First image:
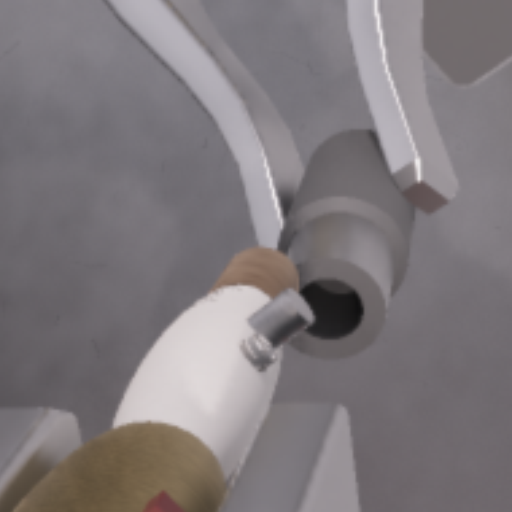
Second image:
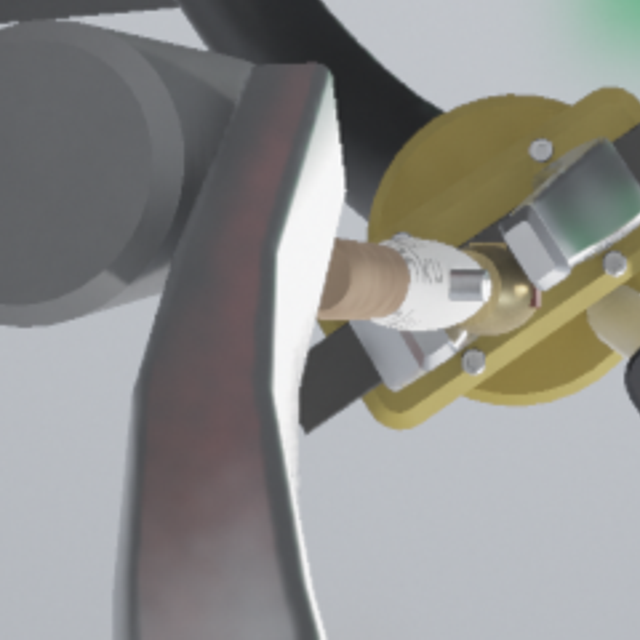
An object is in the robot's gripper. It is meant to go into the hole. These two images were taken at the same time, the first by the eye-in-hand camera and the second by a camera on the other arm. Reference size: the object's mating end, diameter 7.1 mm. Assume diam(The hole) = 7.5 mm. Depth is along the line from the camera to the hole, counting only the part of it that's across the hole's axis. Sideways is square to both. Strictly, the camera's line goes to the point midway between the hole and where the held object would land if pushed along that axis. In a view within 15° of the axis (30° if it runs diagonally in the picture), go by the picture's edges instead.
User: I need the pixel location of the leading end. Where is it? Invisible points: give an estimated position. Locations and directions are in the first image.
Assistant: [263, 279]
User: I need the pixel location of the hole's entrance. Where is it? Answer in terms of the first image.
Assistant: [328, 309]
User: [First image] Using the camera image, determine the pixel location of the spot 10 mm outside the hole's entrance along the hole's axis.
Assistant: [316, 353]
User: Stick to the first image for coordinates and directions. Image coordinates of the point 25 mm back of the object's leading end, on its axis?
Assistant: [218, 362]
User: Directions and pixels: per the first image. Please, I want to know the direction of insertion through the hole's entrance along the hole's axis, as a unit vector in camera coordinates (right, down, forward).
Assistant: [-0.07, -0.39, 0.92]
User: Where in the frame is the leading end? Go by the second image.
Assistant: [321, 277]
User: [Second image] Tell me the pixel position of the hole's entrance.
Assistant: [262, 162]
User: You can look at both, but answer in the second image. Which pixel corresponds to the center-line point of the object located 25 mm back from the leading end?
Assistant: [407, 283]
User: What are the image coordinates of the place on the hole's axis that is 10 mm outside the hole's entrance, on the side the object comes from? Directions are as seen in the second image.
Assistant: [295, 161]
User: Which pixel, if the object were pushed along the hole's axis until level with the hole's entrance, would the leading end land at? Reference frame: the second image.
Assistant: [282, 292]
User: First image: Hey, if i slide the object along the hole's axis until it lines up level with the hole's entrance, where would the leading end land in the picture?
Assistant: [282, 230]
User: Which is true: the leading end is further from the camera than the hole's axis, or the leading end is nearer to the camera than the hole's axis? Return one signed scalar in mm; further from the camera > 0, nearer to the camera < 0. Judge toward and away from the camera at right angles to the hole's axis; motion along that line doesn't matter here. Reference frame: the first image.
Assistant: -7.4
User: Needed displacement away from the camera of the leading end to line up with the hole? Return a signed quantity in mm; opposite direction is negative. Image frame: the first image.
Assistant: 7.4
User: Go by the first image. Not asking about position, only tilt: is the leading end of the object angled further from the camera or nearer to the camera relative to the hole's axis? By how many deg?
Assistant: 10 deg further
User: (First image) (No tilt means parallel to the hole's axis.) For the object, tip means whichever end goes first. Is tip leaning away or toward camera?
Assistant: away
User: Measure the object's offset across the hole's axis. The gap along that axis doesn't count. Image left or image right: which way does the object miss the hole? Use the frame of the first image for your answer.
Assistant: Image left
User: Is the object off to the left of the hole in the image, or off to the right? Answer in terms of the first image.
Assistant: It's off to the left.
